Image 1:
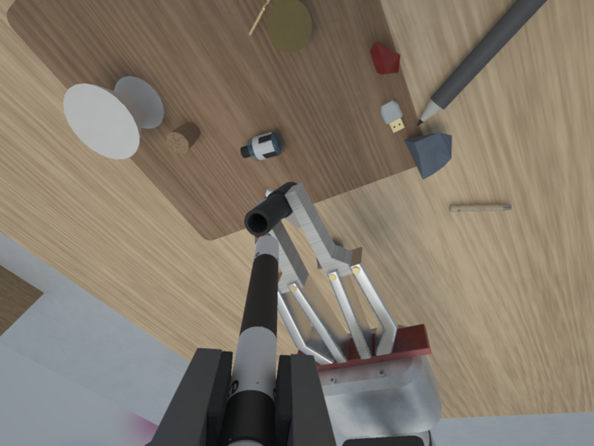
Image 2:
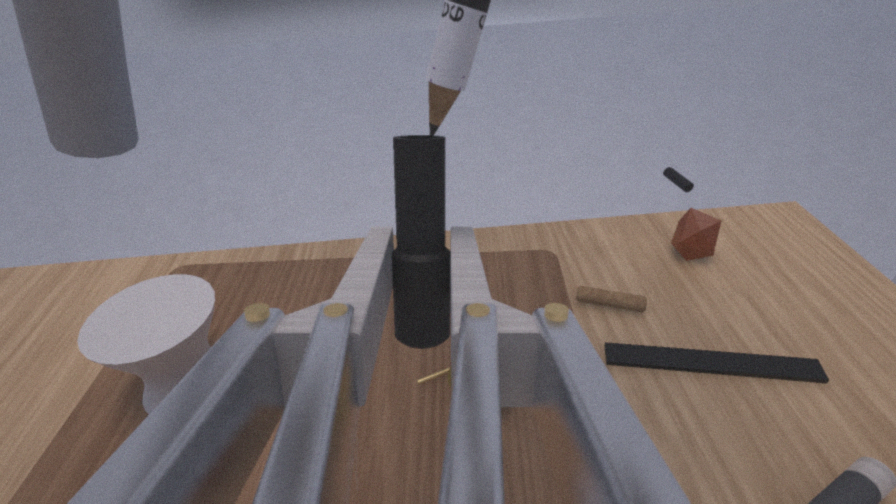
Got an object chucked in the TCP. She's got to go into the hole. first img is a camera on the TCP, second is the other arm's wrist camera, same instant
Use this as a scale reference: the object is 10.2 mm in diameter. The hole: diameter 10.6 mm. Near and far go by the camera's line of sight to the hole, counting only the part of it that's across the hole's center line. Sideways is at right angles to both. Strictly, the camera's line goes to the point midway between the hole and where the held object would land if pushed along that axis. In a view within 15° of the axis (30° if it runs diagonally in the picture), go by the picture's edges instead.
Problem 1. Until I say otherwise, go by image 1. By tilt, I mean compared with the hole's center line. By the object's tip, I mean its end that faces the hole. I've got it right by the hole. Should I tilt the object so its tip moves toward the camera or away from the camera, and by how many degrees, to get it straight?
Tip toward the camera, 12°
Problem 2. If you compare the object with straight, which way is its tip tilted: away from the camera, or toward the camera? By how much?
Away from the camera, 12 degrees
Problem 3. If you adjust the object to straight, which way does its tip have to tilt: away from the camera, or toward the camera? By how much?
Toward the camera, 12 degrees
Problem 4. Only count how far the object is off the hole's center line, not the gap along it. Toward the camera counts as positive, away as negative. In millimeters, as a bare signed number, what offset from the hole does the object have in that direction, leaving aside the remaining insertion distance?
1
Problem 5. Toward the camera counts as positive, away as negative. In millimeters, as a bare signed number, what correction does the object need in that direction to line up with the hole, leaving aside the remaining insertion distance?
-1
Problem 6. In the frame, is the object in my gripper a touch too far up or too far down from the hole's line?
down
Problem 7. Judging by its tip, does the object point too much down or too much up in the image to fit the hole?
up
